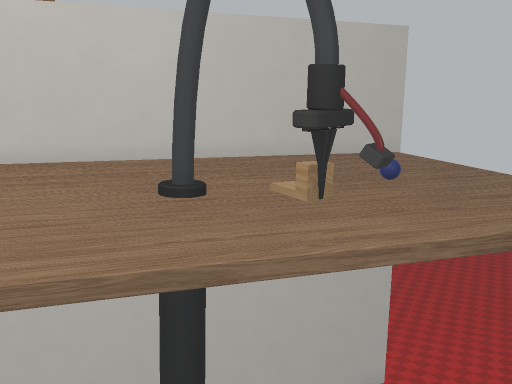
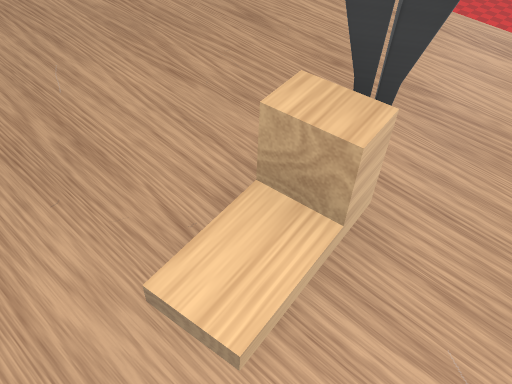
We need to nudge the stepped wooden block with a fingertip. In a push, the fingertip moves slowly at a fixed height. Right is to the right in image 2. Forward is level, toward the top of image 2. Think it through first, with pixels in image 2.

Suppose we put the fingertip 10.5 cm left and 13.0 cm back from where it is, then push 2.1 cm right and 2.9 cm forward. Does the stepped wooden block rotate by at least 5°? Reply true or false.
Center of mass: (298, 189)
Path: (149, 373) to (205, 312)
Looking along the push, its line passes 0.1 cm right of the center of mass.
That leaves almost no lever to turn it.
Answer: false
